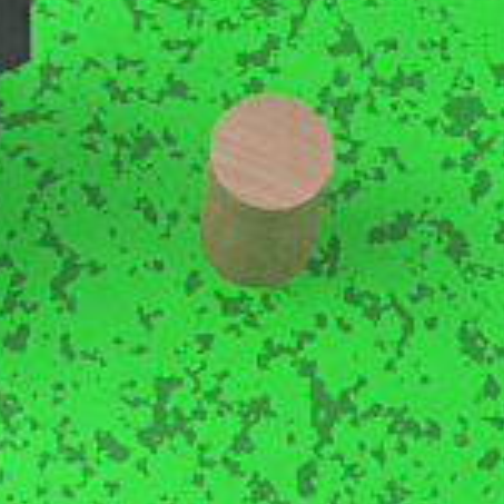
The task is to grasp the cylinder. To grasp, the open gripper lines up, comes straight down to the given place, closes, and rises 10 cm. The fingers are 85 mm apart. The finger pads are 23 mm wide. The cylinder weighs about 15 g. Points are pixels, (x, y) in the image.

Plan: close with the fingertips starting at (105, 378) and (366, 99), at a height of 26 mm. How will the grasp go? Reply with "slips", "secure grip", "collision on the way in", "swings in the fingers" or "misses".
secure grip
